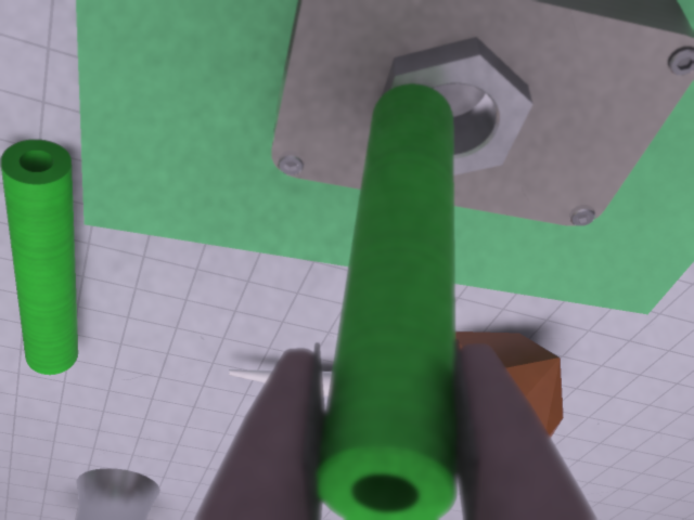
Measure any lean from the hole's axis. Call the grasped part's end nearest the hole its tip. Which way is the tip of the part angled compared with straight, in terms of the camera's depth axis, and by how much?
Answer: Away from the camera, 9.3°

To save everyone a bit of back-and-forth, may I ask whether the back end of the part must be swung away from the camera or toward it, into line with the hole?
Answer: Away

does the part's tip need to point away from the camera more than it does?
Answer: no

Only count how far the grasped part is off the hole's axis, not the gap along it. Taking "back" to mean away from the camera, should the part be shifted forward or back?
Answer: back

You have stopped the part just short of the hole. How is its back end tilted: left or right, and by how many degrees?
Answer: Left, 3.8°

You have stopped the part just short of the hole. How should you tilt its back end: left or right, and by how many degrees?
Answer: Right, 3.8°

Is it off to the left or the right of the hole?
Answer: left
